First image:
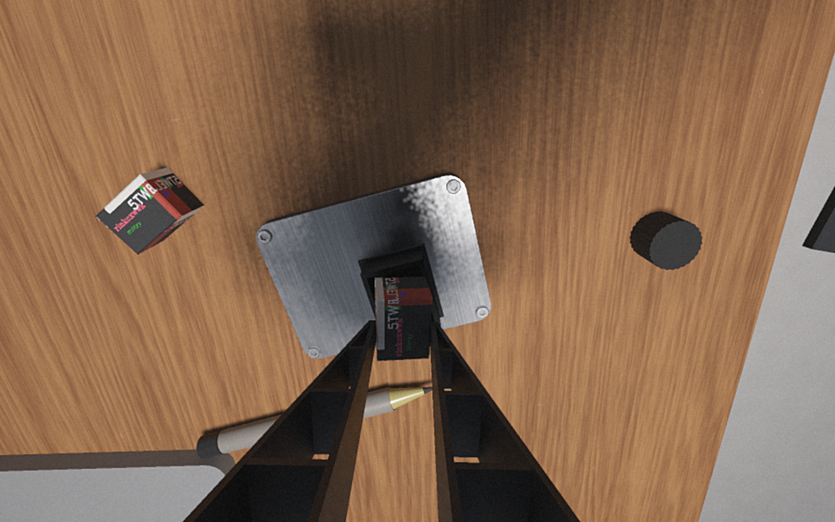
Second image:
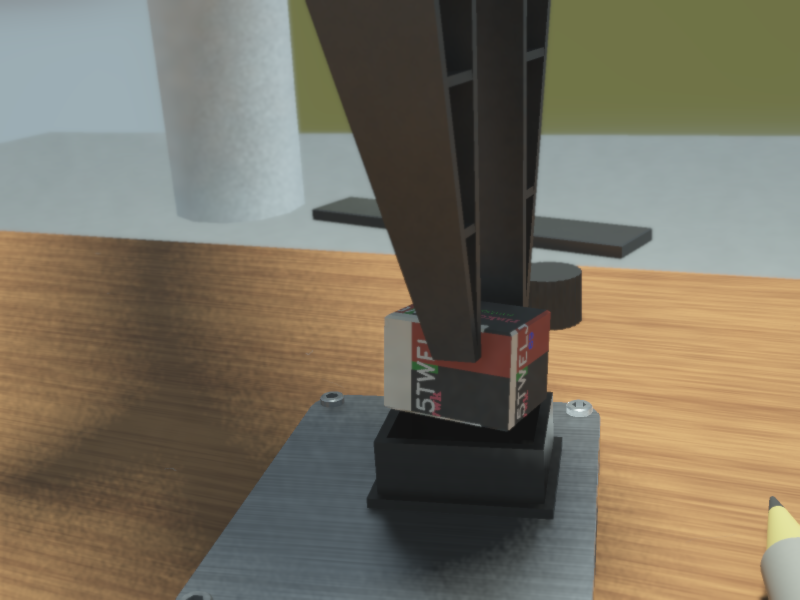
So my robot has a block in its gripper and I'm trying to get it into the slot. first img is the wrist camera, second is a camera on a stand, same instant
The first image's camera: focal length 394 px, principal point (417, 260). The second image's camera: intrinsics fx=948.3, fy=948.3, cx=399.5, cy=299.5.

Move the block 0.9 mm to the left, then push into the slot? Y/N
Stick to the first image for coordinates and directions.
No. That move goes the wrong way. Tilt the block's rear end 6° to the left, pivoting on its leading end. Roll it 16° anticlockwise, as seen from its rear end. Move the block 0.9 mm to the right. Then guide it straight in.
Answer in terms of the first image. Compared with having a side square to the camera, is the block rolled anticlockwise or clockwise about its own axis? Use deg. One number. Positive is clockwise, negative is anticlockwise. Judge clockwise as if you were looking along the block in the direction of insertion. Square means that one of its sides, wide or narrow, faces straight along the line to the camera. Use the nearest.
9
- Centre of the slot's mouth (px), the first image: (401, 301)
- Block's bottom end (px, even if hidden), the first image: (399, 305)
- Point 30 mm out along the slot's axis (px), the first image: (400, 336)
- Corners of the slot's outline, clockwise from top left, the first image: (366, 278), (418, 265), (435, 324), (386, 336)
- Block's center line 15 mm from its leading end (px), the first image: (402, 323)
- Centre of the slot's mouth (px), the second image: (467, 415)
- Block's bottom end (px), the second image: (466, 404)
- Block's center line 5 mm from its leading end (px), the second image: (466, 383)
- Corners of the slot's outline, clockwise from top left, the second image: (409, 391), (542, 395), (533, 444), (386, 437)
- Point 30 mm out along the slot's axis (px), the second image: (461, 289)
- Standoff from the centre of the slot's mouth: 3.3 mm
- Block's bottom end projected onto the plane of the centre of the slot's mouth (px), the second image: (466, 417)
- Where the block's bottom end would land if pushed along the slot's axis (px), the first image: (399, 302)
